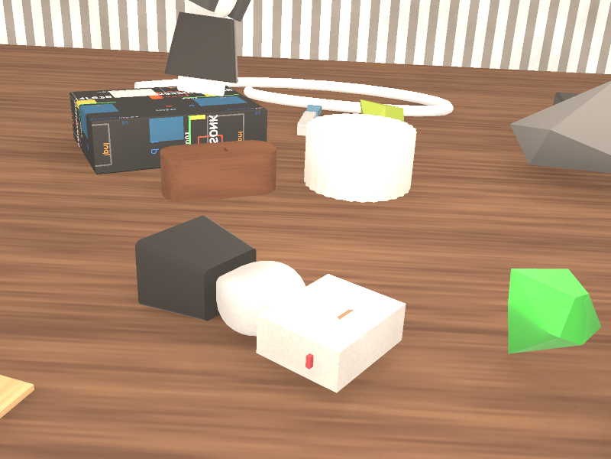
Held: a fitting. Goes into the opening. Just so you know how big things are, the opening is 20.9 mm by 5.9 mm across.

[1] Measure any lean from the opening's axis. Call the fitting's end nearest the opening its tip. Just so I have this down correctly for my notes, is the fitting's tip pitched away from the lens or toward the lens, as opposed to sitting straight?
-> Toward

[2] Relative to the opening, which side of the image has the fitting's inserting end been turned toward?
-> Left

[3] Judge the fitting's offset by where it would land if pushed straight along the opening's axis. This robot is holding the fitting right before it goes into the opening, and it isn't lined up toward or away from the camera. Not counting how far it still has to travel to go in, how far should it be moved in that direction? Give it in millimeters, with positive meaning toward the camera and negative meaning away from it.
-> +2.6 mm
